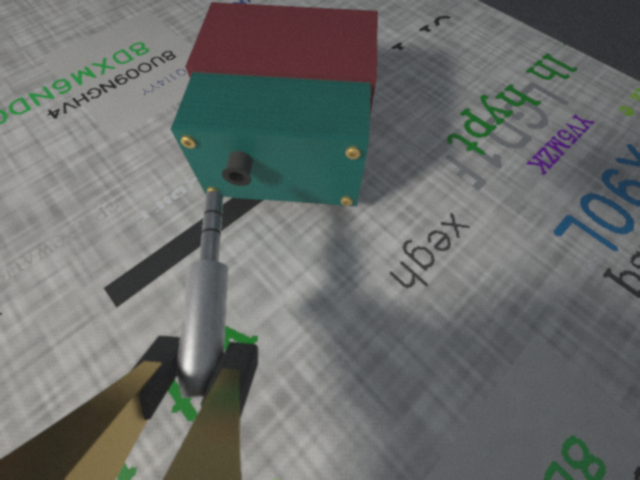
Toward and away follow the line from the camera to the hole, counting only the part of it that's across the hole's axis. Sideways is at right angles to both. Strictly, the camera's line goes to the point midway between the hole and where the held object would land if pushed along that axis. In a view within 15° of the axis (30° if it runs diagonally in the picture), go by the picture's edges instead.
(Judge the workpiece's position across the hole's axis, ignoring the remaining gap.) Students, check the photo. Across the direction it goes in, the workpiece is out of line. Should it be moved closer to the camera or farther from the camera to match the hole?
Farther

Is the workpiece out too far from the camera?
No

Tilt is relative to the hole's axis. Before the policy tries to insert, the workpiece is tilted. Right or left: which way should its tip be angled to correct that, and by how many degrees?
Right, 8.4 degrees

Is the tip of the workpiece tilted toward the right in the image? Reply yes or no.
no

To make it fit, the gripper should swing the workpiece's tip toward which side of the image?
Right

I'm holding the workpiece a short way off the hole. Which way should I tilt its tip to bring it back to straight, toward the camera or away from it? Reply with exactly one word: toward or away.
toward

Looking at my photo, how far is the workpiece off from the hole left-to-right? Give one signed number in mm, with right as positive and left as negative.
-6 mm
